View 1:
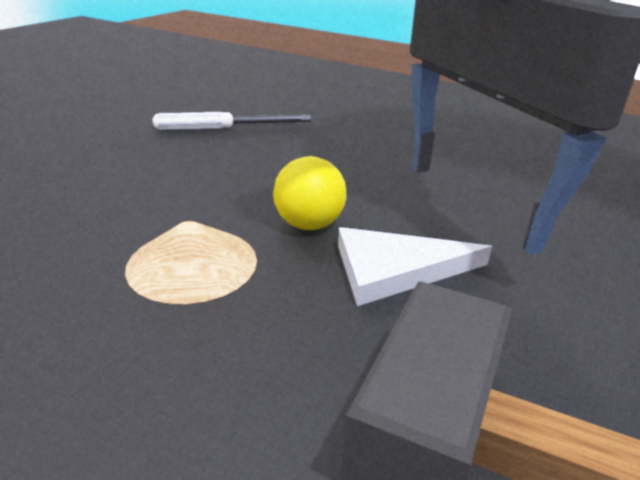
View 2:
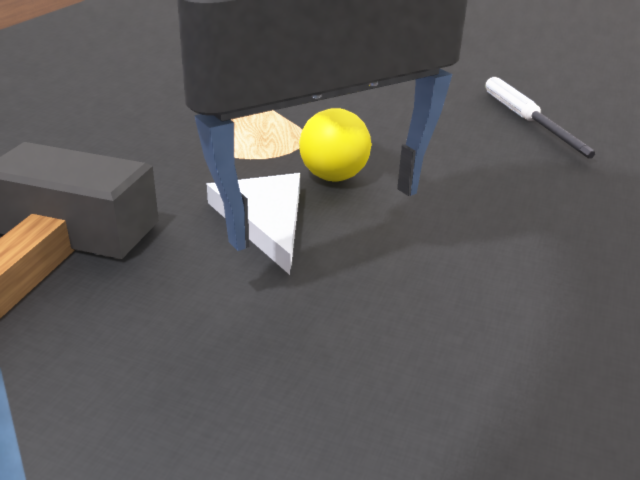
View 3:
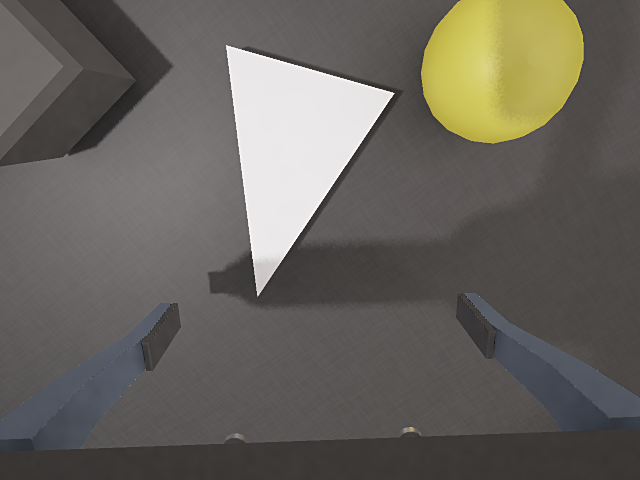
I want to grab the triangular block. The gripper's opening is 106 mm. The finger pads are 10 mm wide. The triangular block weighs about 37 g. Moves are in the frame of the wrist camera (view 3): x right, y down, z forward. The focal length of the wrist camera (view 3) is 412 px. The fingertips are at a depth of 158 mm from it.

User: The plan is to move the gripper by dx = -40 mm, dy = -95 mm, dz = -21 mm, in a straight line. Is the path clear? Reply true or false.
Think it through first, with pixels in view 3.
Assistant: Path of the gripper's tip: [318, 310] to [198, 34]
Height above the table: 31 mm to 24 mm
After 71 mm, a finger hits the mallet at [32, 123].
Answer: false

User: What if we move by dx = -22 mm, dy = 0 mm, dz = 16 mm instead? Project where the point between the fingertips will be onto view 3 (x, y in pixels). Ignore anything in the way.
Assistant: [266, 303]

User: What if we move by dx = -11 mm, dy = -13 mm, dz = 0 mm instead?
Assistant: [289, 276]
